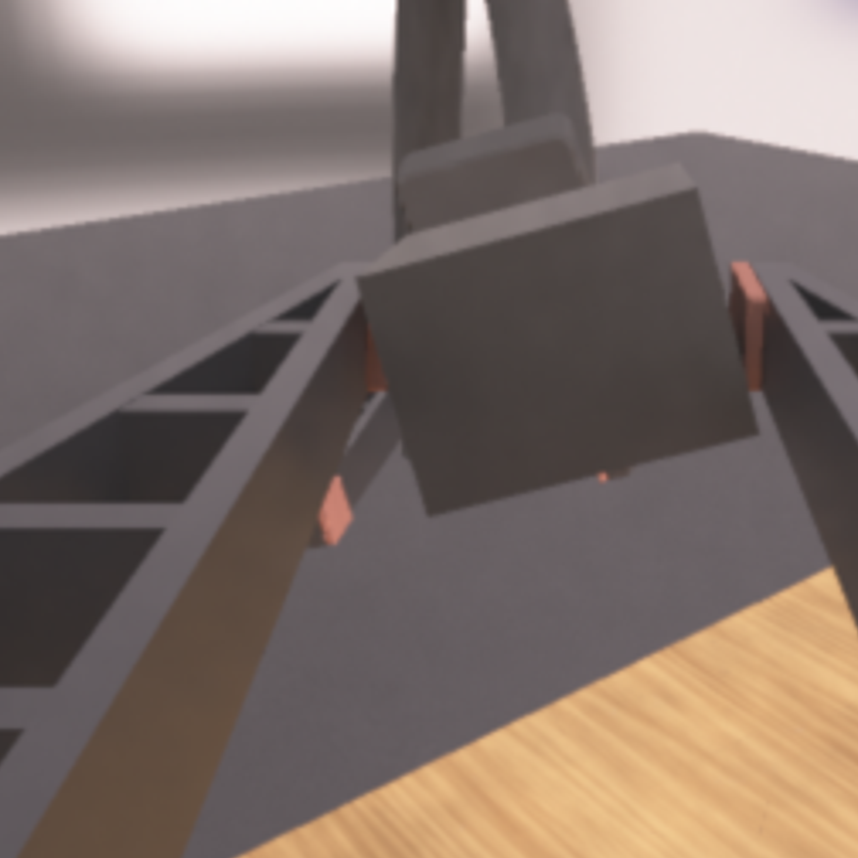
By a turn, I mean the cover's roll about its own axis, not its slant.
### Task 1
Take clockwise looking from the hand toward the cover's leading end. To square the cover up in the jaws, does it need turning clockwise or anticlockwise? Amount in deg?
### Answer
clockwise, 15 degrees
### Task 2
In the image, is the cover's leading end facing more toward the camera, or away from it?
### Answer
away
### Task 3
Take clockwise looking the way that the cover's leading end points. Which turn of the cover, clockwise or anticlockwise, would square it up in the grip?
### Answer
clockwise
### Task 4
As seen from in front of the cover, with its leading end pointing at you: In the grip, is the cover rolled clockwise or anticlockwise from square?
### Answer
clockwise
